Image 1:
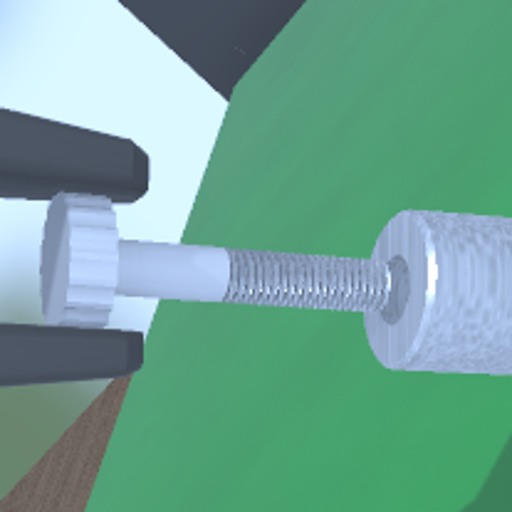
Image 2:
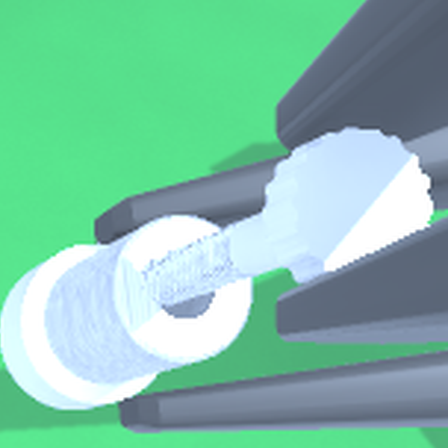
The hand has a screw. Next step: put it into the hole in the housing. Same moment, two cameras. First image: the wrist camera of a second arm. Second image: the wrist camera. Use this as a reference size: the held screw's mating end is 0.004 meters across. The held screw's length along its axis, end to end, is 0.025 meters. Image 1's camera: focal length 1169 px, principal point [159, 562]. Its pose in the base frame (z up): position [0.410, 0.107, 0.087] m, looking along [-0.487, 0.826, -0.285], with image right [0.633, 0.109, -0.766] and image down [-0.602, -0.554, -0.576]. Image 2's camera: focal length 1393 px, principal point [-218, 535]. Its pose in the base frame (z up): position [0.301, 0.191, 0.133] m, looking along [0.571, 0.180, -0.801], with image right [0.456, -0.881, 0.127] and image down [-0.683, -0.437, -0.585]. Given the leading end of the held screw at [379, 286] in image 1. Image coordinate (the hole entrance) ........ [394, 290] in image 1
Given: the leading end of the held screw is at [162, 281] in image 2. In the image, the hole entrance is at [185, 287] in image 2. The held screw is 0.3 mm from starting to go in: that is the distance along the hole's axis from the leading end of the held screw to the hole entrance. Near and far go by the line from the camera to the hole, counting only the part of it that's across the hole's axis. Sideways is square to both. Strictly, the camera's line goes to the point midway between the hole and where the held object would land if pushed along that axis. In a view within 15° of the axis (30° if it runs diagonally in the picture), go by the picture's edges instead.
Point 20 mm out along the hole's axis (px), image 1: [131, 274]
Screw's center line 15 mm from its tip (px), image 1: [193, 273]
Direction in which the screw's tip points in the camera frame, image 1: [0.95, -0.01, 0.31]
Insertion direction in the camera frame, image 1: [0.97, 0.00, 0.25]
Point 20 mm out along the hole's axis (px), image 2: [321, 232]
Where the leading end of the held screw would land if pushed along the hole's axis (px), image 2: [161, 281]
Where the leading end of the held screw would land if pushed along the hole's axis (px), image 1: [383, 286]
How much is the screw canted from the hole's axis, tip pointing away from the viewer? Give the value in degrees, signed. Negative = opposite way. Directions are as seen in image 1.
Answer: 4
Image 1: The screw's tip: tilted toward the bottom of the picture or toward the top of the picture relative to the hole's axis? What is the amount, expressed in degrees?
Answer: 1° down
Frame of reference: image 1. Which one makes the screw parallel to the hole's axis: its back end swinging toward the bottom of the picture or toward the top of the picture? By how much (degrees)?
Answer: 1° down
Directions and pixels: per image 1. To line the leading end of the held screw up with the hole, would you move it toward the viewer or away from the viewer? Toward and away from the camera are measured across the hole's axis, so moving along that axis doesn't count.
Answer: Toward
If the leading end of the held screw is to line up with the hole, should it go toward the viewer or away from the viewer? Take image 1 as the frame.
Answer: Toward
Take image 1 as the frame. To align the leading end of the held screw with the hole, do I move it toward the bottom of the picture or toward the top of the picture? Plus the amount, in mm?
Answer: 0.2 mm down
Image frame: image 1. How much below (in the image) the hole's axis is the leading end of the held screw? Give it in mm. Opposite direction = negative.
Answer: -0.2
